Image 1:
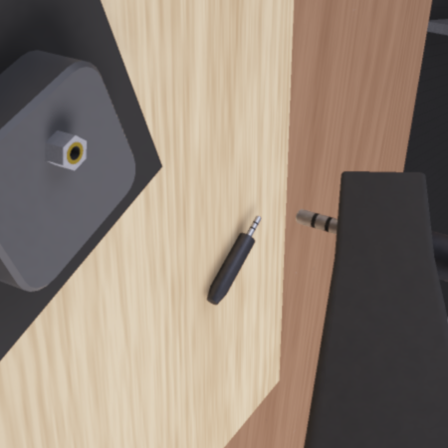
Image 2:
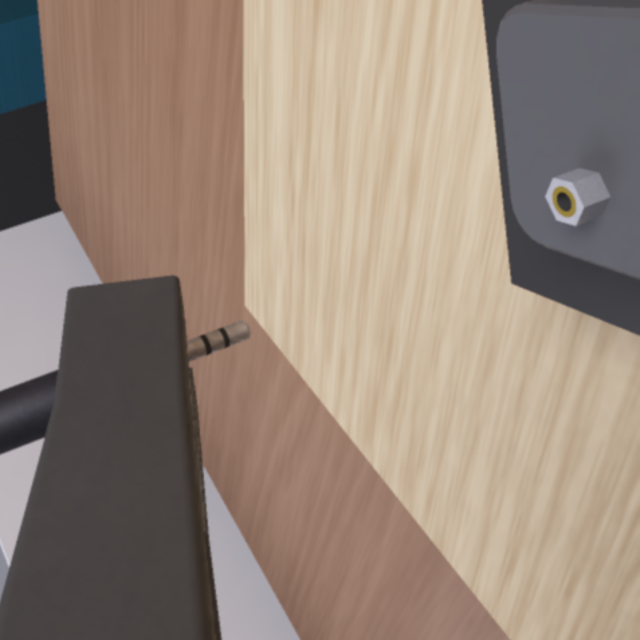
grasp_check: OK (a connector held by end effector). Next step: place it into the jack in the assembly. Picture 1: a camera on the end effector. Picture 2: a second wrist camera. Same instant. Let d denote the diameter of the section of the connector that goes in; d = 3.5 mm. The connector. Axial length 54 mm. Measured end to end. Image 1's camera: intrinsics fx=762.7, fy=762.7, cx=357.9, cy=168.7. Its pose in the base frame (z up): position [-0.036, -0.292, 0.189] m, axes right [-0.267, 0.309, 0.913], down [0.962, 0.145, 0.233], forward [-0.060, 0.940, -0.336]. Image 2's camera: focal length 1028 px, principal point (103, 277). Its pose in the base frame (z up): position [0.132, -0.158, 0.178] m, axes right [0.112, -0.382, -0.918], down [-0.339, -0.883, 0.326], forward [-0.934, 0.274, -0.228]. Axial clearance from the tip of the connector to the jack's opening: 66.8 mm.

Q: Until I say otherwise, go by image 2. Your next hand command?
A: Move the connector 1.1 mm toward the top of the picture. Then push it straight in.

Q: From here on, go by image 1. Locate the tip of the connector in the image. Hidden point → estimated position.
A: (298, 215)

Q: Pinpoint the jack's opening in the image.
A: (74, 153)

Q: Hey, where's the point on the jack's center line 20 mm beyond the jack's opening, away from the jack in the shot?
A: (136, 170)

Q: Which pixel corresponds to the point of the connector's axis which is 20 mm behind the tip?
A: (377, 238)

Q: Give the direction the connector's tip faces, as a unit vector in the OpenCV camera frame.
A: [-0.91, -0.23, 0.34]

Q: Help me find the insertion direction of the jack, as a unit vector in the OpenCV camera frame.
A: [-0.91, -0.23, 0.34]

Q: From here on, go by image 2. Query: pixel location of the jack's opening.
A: (564, 201)

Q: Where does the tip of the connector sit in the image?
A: (247, 328)

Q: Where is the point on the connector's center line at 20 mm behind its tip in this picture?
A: (140, 369)

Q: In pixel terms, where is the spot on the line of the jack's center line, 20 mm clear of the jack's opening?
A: (474, 235)

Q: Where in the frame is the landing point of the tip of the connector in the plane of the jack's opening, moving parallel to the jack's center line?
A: (566, 207)

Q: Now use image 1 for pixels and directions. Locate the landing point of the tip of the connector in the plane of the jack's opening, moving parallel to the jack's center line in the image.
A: (72, 151)
